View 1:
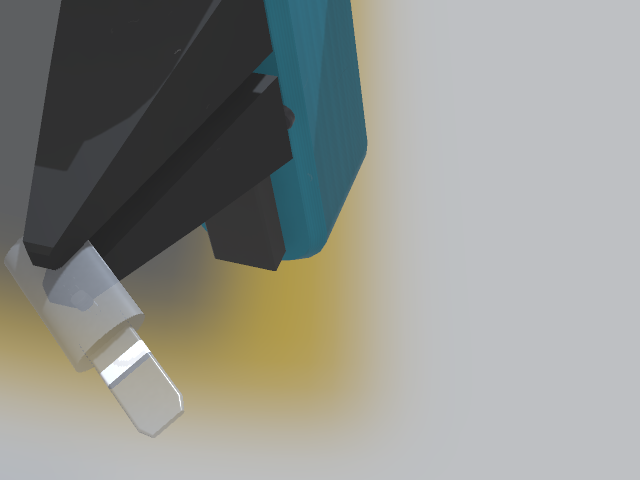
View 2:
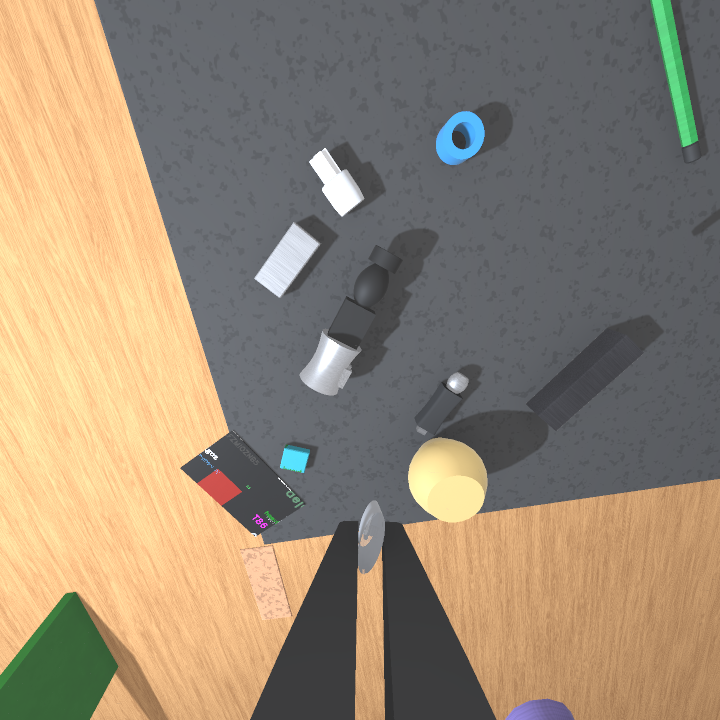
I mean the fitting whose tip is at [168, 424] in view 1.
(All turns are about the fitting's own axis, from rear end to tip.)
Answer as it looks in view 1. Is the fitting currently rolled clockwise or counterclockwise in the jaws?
counterclockwise
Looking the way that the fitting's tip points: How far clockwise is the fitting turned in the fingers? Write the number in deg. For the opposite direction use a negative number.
+17
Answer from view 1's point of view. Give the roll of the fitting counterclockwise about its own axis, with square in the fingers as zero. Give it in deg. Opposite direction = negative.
+17
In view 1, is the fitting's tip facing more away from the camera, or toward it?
toward
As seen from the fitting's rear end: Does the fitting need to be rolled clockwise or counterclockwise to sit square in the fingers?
counterclockwise
